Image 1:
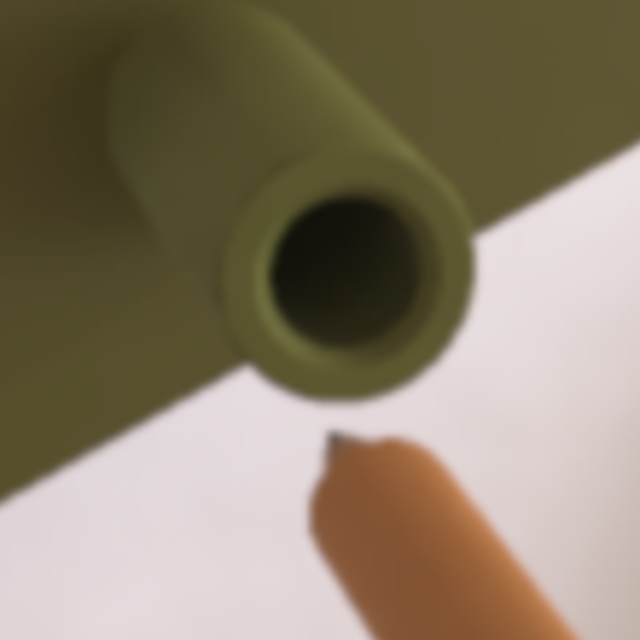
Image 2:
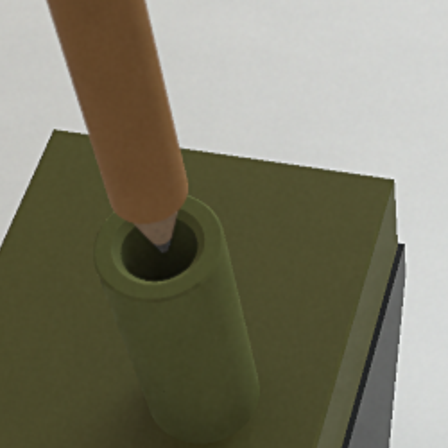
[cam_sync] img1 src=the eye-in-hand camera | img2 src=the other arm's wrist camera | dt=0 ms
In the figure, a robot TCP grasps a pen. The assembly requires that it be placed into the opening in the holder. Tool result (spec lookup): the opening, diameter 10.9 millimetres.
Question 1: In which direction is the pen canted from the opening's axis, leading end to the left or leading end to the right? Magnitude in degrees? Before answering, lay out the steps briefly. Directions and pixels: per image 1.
Leading end at (332, 437)
30 mm back along its center line: (463, 628)
If it were straight, that would be at (459, 622)
The difference has a component of 4.5 px to the right
At about 16.93 px/mm, that's 4.5 / 16.93 = 0.3 mm
Its rear end leans asin(0.3 / 30) = 1° that way, so its leading end points to the left
Final answer: 1° left
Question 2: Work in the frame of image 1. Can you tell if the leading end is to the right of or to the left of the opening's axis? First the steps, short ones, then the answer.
Leading end at (332, 437), opening at (349, 278)
Gap along the axis ≈ 10.1 mm
Pushed straight in, it lands at (297, 386)
Its miss has a component of 58.1 px to the left
Scale that way ≈ 14.21 px/mm
Offset = 58.1 / 14.21 = 4.1 mm
Final answer: left
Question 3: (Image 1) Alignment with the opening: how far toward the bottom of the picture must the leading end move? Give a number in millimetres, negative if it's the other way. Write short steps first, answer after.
Leading end at (332, 437), opening at (349, 278)
Gap along the axis ≈ 10.1 mm
Pushed straight in, it lands at (297, 386)
Its miss has a component of 101.3 px toward the bottom of the picture
Scale that way ≈ 13.94 px/mm
Offset = 101.3 / 13.94 = 7.3 mm
Final answer: -7.3
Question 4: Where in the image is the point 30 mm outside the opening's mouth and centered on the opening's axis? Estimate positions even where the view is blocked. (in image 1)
(474, 431)
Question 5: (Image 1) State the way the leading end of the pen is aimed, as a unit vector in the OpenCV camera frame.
[-0.33, -0.49, 0.80]
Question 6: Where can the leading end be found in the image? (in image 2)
(164, 248)
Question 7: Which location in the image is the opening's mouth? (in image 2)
(157, 244)
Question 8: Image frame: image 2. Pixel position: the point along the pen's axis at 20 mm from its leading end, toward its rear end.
(138, 153)
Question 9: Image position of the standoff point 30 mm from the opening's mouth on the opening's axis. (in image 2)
(114, 104)
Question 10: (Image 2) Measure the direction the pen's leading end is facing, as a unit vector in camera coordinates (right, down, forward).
[0.21, 0.56, 0.80]
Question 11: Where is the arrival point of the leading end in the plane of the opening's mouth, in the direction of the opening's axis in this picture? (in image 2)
(176, 290)
